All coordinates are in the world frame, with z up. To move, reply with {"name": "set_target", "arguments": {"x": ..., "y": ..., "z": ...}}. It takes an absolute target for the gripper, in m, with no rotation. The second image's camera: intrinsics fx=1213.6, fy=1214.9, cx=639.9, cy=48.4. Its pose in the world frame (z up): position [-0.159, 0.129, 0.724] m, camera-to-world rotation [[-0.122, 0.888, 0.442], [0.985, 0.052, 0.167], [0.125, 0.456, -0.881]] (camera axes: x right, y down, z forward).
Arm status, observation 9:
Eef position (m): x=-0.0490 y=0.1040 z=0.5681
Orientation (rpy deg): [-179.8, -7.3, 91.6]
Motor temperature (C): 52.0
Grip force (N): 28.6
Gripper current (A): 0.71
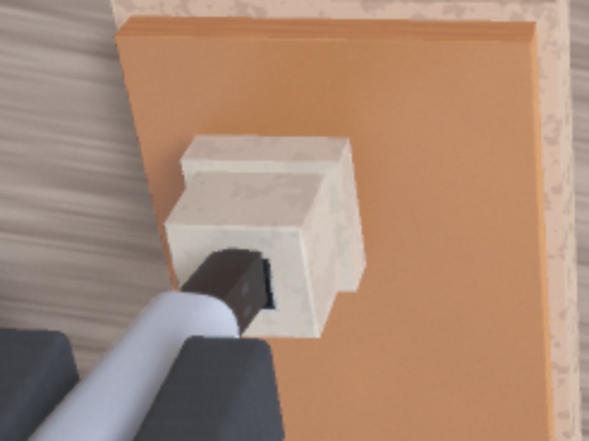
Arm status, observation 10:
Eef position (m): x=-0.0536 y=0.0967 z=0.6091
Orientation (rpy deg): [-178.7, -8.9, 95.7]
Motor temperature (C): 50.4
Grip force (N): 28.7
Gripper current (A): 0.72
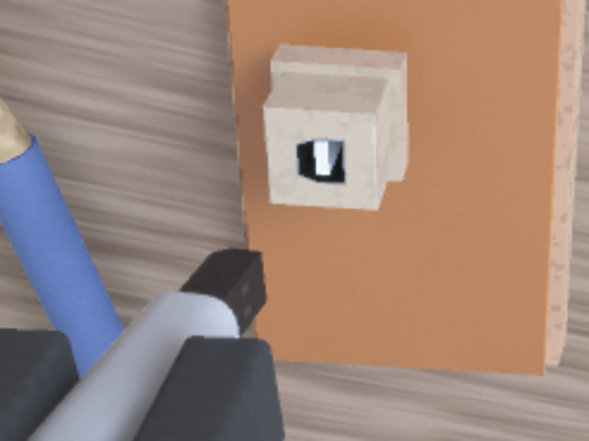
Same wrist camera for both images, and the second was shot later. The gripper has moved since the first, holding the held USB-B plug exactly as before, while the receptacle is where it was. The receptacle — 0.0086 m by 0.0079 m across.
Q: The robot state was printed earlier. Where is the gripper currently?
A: x=-0.0536 y=0.0967 z=0.6091

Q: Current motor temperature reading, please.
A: 50.4 C

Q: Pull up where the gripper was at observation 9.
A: x=-0.0490 y=0.1040 z=0.5681
